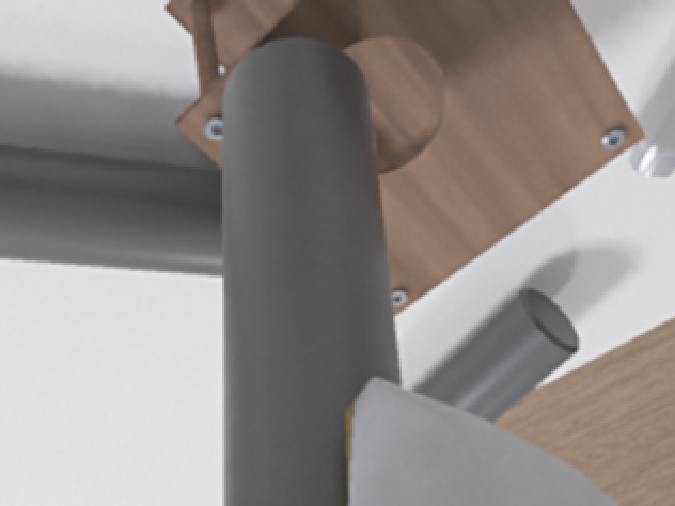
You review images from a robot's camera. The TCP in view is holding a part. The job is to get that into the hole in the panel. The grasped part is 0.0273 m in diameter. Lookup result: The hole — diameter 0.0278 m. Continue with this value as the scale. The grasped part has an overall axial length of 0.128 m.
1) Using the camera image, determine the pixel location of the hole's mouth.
(376, 111)
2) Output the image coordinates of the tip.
(296, 101)
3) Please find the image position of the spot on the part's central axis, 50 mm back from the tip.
(308, 316)
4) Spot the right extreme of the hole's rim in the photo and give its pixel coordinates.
(445, 84)
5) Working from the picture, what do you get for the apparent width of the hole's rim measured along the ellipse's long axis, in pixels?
149 px
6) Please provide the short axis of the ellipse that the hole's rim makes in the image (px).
128 px
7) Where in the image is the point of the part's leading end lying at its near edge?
(274, 43)
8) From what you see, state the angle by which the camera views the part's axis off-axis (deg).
38°
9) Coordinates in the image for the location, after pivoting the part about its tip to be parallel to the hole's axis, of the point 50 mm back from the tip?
(340, 275)
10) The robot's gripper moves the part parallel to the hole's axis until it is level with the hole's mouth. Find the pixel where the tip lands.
(293, 89)
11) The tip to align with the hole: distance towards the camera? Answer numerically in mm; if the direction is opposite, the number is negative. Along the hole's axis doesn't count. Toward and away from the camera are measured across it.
-10
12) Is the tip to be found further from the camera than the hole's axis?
no
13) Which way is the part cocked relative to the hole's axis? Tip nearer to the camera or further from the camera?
nearer
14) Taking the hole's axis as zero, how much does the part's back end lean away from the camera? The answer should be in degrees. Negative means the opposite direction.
7
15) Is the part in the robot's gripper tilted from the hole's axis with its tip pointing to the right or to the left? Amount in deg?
right, 8°
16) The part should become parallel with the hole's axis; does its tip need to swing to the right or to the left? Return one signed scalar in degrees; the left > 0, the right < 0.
8
